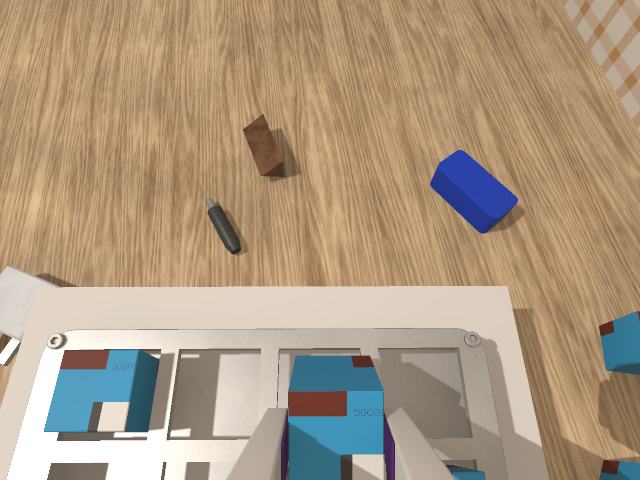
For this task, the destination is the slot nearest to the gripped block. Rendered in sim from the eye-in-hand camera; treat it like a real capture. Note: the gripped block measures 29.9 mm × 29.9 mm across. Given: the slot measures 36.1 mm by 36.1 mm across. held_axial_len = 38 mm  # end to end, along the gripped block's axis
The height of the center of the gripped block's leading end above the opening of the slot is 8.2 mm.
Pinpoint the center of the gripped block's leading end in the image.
[332, 392]
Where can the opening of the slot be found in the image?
[319, 391]
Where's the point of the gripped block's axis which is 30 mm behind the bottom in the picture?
[335, 427]
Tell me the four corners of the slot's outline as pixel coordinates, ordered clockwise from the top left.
[278, 348], [360, 348], [364, 438], [275, 439]
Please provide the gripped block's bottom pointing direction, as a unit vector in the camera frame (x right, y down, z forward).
[0.00, -0.02, 1.00]
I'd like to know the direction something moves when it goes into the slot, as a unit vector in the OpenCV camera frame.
[-0.01, 0.43, 0.90]
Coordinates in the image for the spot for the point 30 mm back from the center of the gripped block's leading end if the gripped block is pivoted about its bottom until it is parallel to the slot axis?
[336, 383]
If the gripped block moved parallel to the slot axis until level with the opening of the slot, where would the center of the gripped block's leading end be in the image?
[332, 393]
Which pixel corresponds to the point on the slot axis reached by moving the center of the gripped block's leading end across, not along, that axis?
[320, 389]
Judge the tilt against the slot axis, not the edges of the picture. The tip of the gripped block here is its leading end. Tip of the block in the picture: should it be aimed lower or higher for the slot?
lower
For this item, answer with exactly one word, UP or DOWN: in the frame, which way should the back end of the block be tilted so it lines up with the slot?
UP
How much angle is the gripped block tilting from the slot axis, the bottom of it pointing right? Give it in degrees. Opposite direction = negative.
1
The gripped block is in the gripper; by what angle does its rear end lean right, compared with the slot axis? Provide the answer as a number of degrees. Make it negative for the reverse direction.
-1
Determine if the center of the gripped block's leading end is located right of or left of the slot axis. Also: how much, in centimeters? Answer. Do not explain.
Right, 0.5 cm
